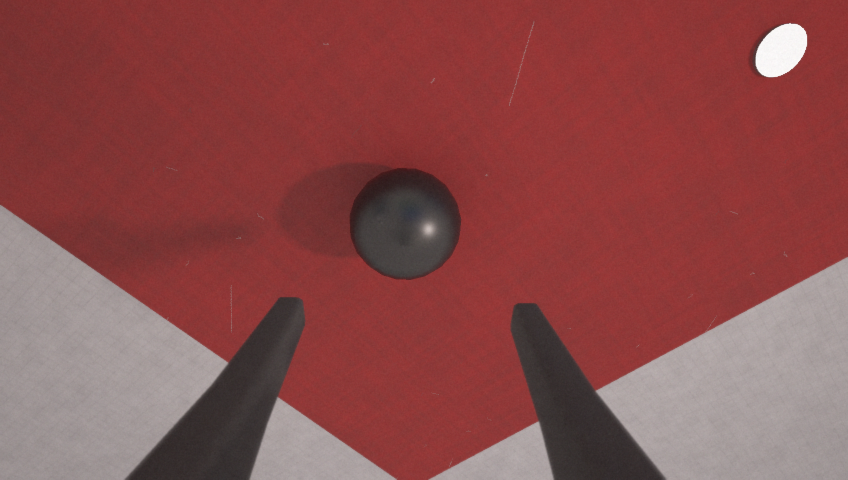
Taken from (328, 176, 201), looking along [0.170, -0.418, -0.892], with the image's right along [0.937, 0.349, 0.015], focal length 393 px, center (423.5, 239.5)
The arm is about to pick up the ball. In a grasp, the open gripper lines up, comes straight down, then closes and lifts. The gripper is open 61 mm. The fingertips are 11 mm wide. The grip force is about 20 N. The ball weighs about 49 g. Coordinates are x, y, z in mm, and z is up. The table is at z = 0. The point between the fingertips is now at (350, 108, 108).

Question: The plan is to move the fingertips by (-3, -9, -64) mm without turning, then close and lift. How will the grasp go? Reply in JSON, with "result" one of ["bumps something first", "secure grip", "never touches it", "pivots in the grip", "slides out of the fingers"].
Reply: {"result": "slides out of the fingers"}

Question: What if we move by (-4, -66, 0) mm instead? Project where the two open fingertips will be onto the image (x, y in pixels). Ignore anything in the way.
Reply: (252, 448) and (422, 450)

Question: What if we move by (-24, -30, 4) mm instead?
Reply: (201, 374) and (402, 378)

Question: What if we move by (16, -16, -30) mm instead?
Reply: (355, 306) and (513, 309)

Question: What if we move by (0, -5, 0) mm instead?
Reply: (300, 323) and (504, 328)

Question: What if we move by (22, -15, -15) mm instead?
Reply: (366, 335) and (538, 338)

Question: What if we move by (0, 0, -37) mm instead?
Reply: (329, 251) and (491, 256)

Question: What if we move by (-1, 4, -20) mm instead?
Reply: (319, 264) and (501, 270)

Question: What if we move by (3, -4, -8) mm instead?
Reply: (317, 309) and (510, 314)
